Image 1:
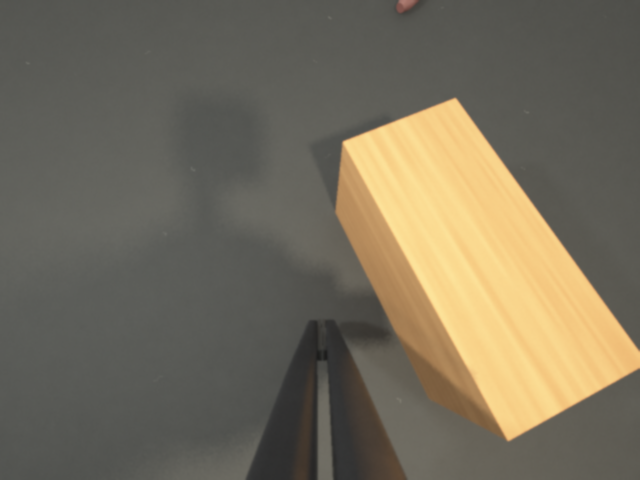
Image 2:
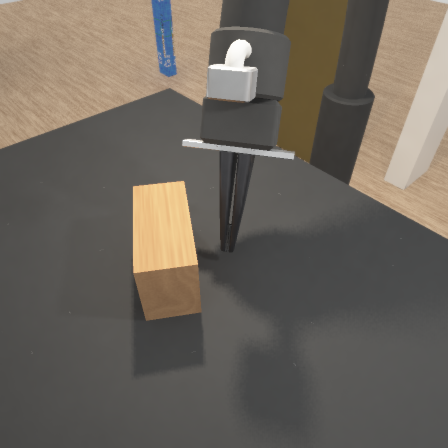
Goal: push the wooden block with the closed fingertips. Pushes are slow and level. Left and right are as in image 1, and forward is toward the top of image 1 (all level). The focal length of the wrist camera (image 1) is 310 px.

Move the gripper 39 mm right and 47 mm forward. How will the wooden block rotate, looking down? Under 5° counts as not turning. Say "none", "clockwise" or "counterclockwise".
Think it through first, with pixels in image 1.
The push goes from [321, 323] to [391, 236].
In image 1, it goes mostly up.
The center of mass is at [440, 263]. Projected to the push's height, it's at [427, 272].
The push's line passes left of the center of mass.
Pushing up, left of the center of mass, turns it clockwise.
Answer: clockwise
